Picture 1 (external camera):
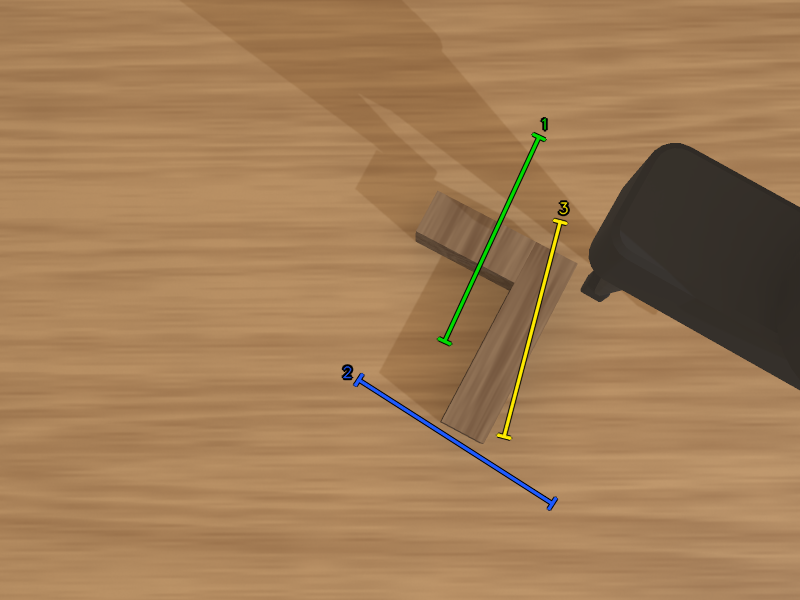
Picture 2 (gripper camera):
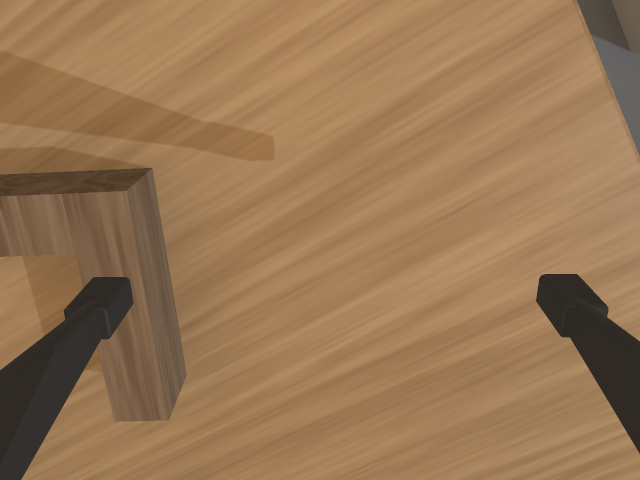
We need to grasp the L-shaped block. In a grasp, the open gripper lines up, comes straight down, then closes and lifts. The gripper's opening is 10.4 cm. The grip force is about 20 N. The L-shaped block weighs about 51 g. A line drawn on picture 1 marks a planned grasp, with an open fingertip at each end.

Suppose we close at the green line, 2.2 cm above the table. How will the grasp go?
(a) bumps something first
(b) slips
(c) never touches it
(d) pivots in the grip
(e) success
e

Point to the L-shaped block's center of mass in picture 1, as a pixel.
[495, 307]
